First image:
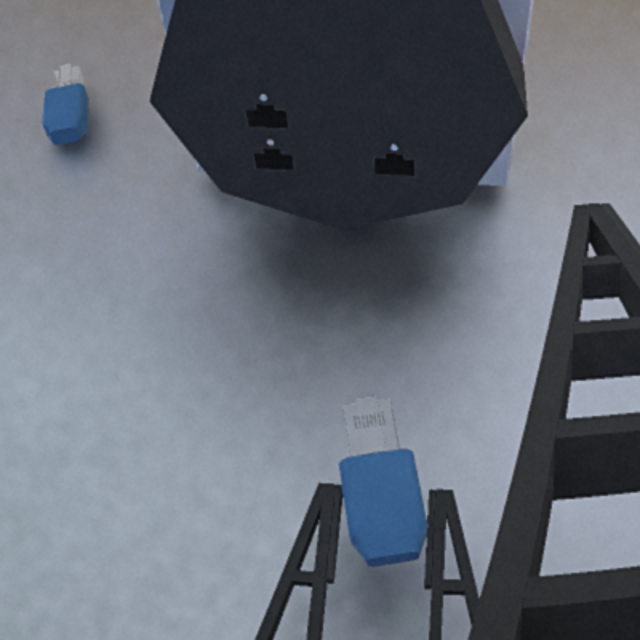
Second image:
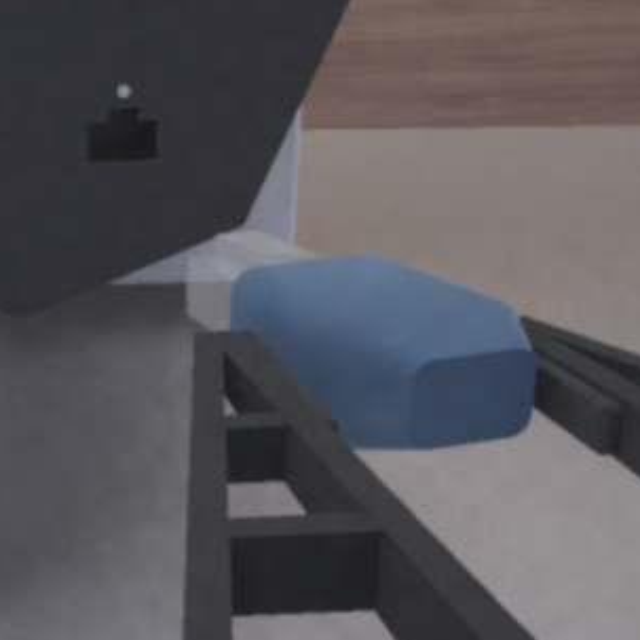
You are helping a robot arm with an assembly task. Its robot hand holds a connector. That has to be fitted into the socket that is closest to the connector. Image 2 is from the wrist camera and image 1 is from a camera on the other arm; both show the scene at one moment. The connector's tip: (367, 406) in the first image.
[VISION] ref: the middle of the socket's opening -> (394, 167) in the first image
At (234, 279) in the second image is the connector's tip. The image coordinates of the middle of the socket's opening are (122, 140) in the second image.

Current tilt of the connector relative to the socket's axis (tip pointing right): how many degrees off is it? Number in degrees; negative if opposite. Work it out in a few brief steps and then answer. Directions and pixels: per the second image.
Tip at (234, 279)
30 mm back along its center line: (399, 362)
If it were straight, that would be at (325, 369)
The difference has a component of 76.4 px right
At about 11.3 px/mm, that's 76.4 / 11.3 = 6.8 mm
Its rear end leans asin(6.8 / 30) = 13° that way, so its tip points left
Answer: -13

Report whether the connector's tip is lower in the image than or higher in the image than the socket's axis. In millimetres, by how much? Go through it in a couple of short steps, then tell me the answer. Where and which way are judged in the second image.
Tip at (234, 279), socket at (122, 140)
Gap along the axis ≈ 77.9 mm
Pushed straight in, it lands at (112, 160)
Its miss has a component of 20.0 px down in the image
Scale that way ≈ 5.77 px/mm
Offset = 20.0 / 5.77 = 3.5 mm
Answer: lower, 3.5 mm

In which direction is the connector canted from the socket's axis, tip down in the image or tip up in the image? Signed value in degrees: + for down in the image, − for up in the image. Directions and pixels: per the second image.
+1

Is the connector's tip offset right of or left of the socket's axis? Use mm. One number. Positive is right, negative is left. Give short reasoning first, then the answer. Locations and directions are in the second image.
Tip at (234, 279), socket at (122, 140)
Gap along the axis ≈ 77.9 mm
Pushed straight in, it lands at (112, 160)
Its miss has a component of 9.0 px left
Scale that way ≈ 5.81 px/mm
Offset = 9.0 / 5.81 = 1.5 mm
Answer: -1.5

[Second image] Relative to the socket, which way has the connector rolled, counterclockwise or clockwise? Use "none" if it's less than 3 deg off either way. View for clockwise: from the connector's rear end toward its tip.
none
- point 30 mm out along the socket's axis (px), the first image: (387, 245)
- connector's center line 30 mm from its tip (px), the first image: (386, 520)
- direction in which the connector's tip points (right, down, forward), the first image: [-0.17, -0.72, 0.68]
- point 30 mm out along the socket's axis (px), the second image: (159, 172)
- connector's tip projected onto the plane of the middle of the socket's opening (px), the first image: (389, 174)
